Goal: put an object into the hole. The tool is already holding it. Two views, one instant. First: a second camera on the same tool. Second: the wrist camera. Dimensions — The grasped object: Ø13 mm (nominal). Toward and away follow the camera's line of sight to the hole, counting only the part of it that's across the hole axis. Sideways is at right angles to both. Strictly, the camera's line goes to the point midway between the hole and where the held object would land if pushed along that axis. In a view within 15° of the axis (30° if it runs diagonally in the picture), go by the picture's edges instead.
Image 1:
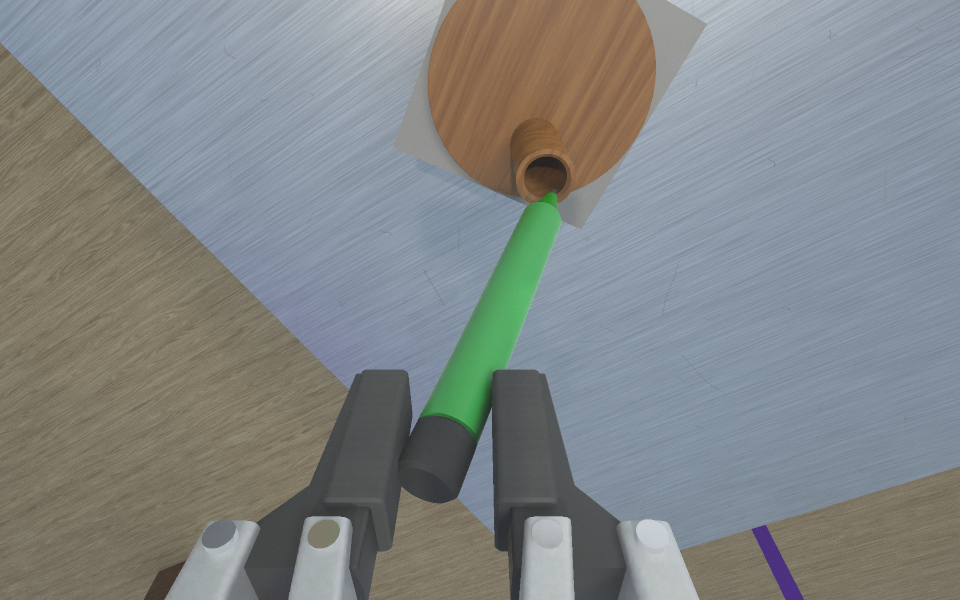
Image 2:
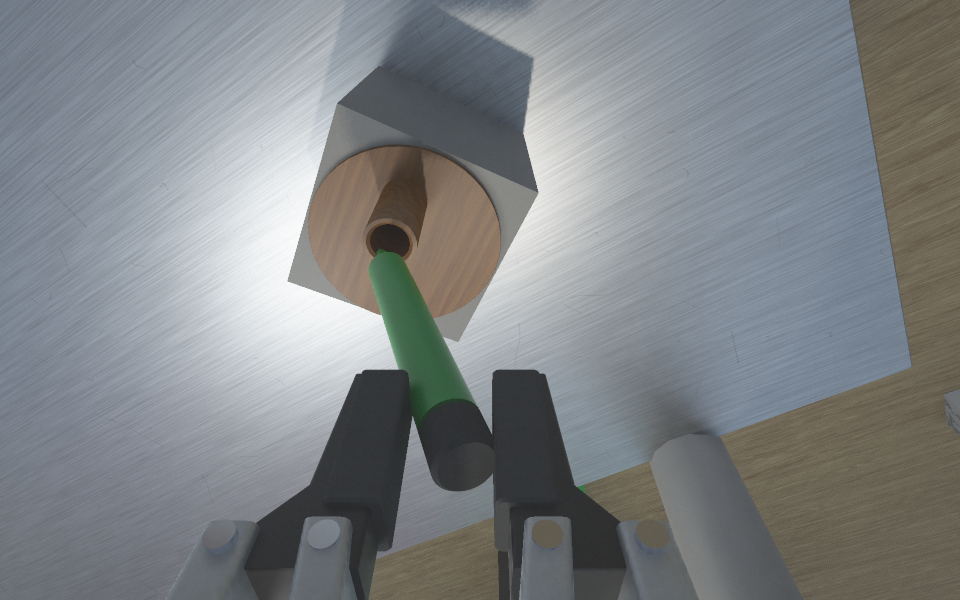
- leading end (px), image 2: (379, 250)
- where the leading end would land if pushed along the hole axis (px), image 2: (383, 240)
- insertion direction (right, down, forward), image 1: [0.00, -0.55, 0.84]
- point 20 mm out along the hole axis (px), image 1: (552, 199)
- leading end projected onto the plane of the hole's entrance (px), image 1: (551, 182)
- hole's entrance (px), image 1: (545, 178)
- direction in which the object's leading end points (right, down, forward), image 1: [0.31, -0.62, 0.72]

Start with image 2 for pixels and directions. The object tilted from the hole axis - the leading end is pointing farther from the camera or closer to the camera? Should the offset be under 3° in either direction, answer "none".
farther

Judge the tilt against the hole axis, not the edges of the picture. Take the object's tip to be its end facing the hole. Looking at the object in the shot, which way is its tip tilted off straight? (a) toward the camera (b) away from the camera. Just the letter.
b

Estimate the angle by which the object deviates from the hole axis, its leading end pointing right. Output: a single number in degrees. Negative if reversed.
-14

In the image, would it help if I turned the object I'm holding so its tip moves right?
Yes
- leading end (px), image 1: (554, 190)
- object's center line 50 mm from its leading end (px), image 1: (518, 271)

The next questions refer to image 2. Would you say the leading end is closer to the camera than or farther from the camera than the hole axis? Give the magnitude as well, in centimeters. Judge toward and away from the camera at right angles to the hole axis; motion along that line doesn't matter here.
closer, 0.04 cm
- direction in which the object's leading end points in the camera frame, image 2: [-0.31, -0.41, 0.86]

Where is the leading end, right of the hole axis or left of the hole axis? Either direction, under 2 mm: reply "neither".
left

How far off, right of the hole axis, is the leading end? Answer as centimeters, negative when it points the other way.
-0.27
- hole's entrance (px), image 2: (389, 243)
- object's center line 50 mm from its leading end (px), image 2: (402, 305)
